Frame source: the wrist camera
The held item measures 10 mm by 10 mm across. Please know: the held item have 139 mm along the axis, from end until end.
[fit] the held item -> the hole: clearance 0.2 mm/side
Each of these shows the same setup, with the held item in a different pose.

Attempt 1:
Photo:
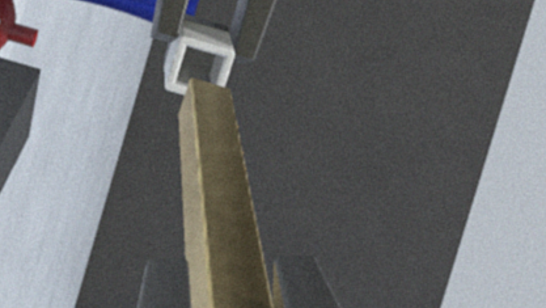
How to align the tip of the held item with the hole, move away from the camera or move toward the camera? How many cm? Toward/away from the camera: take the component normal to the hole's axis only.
Away, 0.01 cm

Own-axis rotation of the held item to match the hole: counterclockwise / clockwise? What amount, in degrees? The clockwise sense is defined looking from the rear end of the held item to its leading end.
0 degrees

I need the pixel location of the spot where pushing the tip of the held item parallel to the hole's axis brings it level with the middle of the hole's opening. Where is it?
[199, 70]

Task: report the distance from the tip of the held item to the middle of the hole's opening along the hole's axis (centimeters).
2.92 cm

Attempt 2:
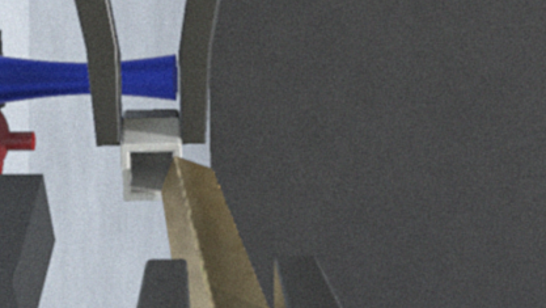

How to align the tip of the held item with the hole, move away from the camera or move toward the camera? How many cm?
Toward, 0.06 cm

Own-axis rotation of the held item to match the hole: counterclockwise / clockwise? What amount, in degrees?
Counterclockwise, 21 degrees

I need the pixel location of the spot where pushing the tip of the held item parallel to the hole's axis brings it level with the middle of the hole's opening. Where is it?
[186, 174]

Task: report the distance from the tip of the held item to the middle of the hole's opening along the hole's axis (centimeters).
0.50 cm

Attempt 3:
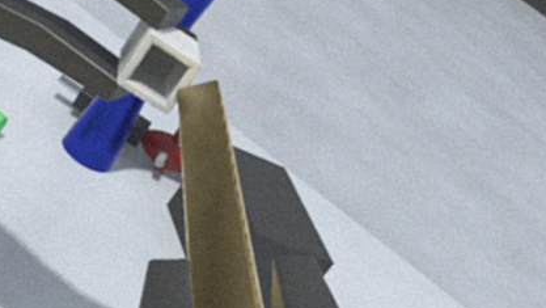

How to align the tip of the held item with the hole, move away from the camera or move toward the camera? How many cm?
Toward, 0.81 cm

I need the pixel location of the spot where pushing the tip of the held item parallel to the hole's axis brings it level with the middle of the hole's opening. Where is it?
[201, 103]

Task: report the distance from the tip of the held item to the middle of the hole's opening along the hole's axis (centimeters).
0.02 cm

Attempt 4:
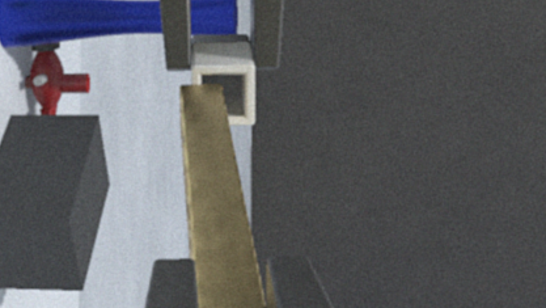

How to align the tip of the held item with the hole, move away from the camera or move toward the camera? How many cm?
Toward, 0.16 cm

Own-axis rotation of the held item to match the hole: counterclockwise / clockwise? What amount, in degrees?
0 degrees

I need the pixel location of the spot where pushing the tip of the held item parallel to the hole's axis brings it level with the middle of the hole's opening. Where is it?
[200, 104]

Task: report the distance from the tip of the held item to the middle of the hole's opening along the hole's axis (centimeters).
0.04 cm

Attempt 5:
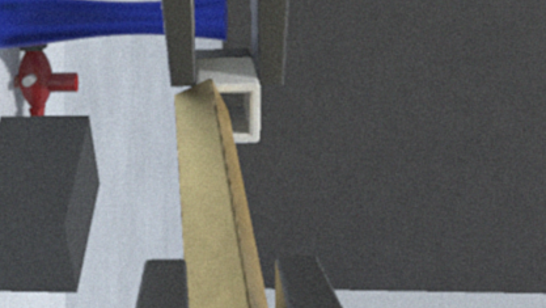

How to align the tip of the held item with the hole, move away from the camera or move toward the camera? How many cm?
Away, 0.35 cm

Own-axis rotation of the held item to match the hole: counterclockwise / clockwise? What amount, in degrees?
Clockwise, 25 degrees

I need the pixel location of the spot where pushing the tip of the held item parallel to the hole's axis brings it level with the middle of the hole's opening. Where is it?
[201, 104]

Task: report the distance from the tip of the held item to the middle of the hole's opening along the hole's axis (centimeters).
0.05 cm

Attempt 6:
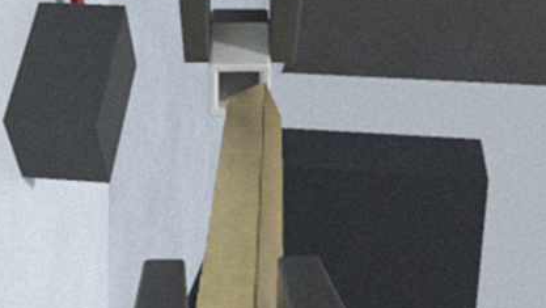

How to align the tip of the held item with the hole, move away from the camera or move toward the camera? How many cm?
Away, 0.08 cm

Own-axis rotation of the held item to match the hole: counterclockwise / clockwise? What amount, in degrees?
Clockwise, 25 degrees

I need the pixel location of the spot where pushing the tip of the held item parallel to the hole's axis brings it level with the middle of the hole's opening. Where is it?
[254, 88]

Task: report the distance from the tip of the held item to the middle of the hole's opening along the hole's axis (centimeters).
0.92 cm

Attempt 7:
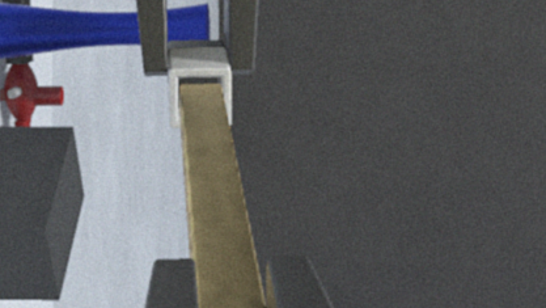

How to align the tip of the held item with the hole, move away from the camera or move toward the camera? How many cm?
0.00 cm

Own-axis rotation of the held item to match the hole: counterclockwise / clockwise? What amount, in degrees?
0 degrees

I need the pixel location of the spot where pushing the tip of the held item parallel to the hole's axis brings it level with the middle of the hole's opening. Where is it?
[200, 99]

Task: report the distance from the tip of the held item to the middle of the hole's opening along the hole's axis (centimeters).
0.48 cm

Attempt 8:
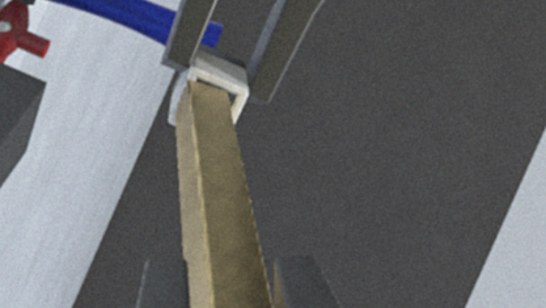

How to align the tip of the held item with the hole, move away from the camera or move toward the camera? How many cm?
Away, 0.07 cm

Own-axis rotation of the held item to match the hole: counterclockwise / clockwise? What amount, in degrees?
Clockwise, 5 degrees

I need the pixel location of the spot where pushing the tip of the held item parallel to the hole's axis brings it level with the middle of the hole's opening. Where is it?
[201, 104]

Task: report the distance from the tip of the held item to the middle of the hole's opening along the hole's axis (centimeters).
0.07 cm
